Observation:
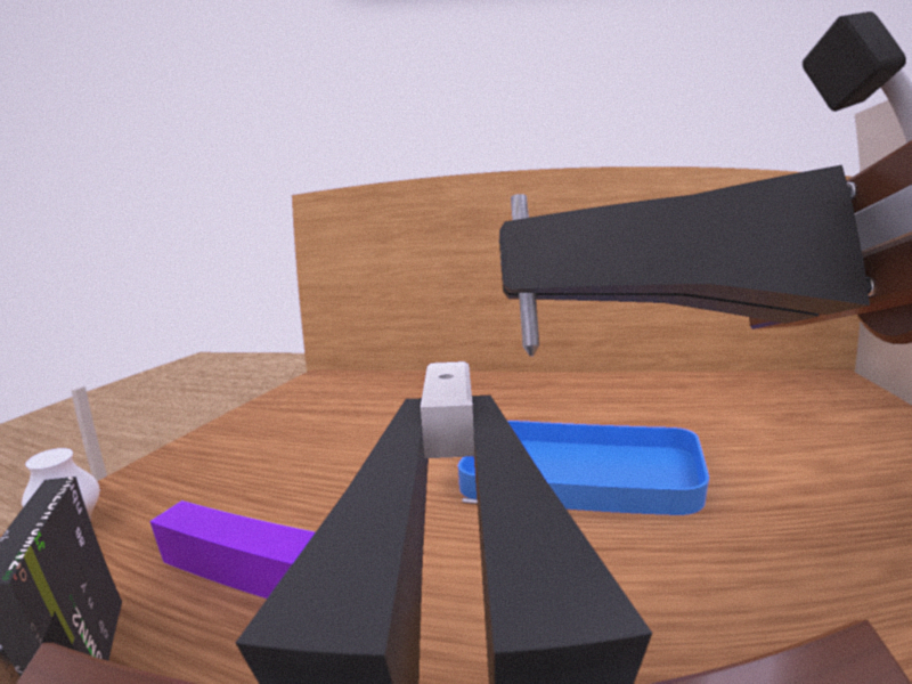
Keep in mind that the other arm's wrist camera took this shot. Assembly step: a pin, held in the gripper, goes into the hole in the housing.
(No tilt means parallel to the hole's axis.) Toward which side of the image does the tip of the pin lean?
Right
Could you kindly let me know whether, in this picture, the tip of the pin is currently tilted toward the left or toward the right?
The tip is tilted toward the right.
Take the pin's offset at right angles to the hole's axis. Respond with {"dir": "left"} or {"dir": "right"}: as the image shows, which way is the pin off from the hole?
{"dir": "right"}
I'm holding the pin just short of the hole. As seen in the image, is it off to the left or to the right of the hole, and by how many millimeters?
To the right, 23.1 mm
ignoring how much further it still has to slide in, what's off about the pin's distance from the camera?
it's too close
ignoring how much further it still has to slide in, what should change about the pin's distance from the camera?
make it farther
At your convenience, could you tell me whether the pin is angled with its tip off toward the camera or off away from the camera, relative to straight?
Toward
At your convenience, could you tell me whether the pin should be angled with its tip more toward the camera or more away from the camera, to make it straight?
Away
